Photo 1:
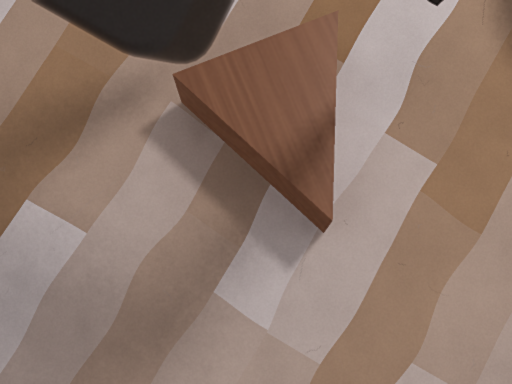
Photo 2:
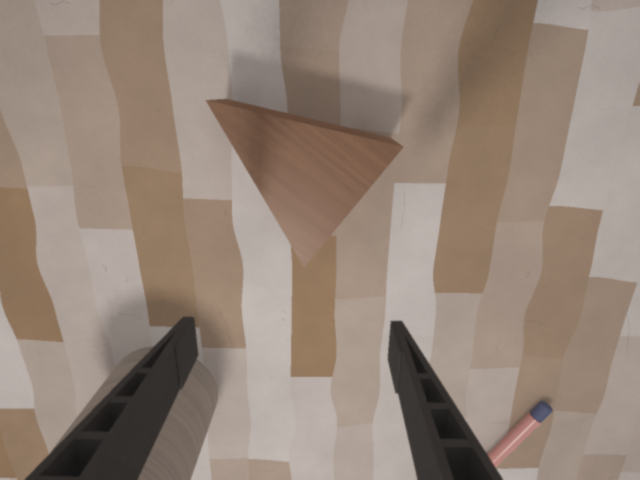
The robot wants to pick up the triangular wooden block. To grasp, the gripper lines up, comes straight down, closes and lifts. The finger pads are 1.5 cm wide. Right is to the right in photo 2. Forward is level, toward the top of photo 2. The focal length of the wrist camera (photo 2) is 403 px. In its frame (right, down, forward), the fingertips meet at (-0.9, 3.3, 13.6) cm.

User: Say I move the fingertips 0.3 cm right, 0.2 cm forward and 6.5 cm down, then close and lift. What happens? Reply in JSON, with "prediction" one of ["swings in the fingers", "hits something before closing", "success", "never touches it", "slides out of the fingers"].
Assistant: {"prediction": "never touches it"}

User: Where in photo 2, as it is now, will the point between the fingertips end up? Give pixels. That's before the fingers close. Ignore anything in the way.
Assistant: (309, 259)

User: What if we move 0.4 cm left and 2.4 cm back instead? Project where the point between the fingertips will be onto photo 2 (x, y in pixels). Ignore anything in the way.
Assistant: (283, 394)

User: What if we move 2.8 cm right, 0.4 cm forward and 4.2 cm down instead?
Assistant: (365, 275)

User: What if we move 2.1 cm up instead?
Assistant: (286, 379)

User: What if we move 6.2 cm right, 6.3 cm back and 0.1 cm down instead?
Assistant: (454, 474)
